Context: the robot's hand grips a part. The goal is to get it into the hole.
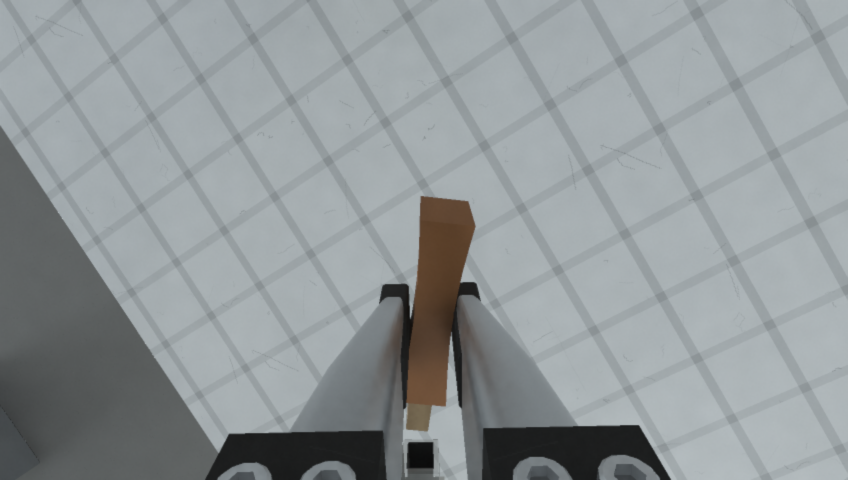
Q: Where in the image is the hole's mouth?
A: (420, 454)

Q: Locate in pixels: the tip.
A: (417, 419)

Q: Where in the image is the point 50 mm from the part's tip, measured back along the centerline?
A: (441, 240)

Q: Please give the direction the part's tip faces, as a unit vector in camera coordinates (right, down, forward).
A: [-0.11, 0.92, 0.37]

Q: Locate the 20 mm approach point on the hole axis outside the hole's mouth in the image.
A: (418, 390)

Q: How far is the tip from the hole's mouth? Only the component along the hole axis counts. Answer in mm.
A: 11.3 mm

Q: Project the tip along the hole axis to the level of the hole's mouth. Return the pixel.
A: (418, 455)

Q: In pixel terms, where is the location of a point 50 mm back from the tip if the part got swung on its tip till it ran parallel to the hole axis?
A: (410, 234)

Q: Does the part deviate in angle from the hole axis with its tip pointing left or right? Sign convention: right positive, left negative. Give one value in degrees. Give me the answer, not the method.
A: -8

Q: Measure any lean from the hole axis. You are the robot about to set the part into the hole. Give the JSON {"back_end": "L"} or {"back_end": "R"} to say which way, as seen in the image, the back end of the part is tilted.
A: {"back_end": "R"}

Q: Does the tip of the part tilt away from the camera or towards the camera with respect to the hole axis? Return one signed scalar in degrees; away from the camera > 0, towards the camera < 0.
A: +4
